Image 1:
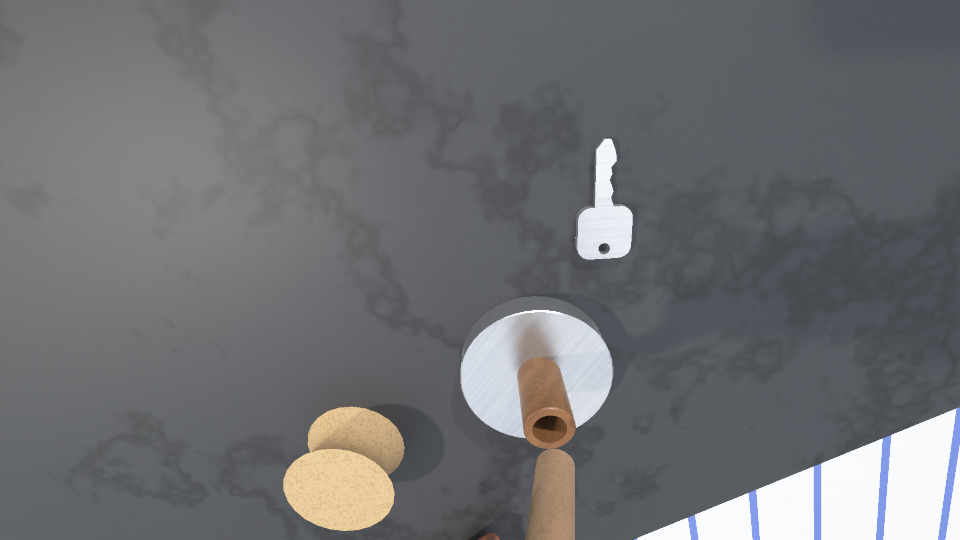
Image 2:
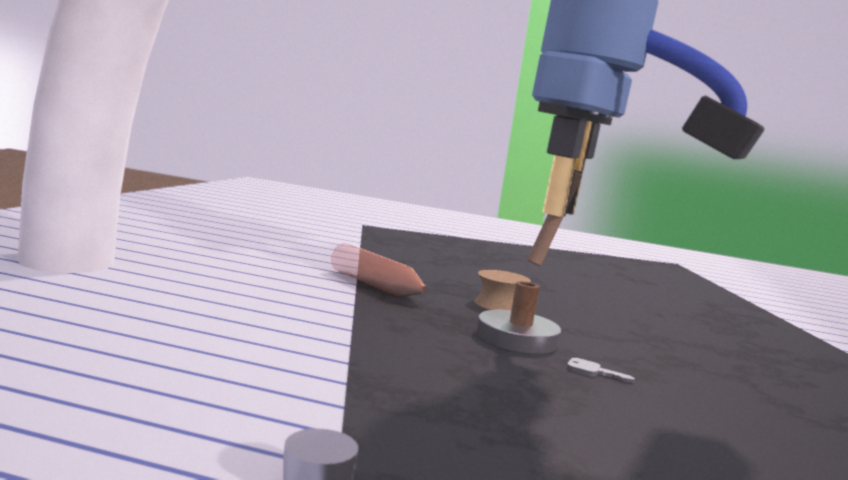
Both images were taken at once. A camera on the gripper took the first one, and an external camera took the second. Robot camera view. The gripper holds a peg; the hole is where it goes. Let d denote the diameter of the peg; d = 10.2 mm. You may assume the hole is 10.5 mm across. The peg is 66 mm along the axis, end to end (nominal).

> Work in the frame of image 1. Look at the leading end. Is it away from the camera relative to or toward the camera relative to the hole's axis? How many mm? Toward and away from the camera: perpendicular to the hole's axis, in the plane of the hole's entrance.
1.4 mm toward
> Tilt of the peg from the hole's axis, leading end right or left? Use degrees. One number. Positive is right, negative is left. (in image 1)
9
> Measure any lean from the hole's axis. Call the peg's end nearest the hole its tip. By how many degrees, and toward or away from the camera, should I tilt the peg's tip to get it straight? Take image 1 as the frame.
14 degrees, toward the camera.
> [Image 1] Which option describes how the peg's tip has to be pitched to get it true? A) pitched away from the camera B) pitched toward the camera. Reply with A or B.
B
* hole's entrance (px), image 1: (549, 429)
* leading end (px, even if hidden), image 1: (555, 463)
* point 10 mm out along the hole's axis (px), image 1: (554, 454)
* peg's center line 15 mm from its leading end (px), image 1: (552, 501)
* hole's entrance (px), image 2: (527, 284)
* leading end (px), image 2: (533, 263)
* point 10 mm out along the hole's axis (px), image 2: (530, 269)
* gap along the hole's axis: 14.4 mm
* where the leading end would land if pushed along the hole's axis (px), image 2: (529, 284)
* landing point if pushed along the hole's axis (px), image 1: (548, 425)
